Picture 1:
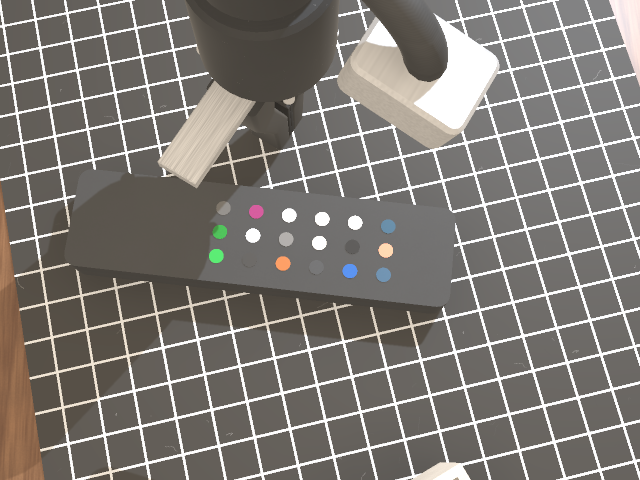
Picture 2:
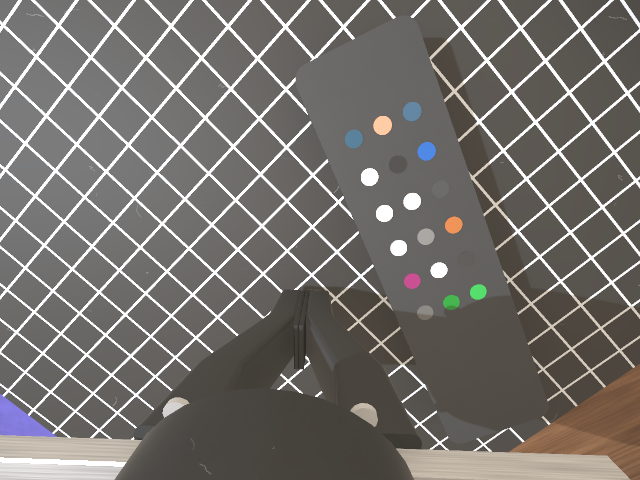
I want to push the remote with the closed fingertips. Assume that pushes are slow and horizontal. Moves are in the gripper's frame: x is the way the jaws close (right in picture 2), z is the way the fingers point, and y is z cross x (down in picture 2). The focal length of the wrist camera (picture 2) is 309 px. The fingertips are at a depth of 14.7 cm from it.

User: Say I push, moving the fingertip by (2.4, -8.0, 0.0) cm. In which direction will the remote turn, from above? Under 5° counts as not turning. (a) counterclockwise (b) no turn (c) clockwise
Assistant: c

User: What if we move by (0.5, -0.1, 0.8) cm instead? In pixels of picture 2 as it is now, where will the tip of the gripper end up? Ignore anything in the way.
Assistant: (315, 299)

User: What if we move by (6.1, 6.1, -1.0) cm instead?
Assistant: (429, 436)
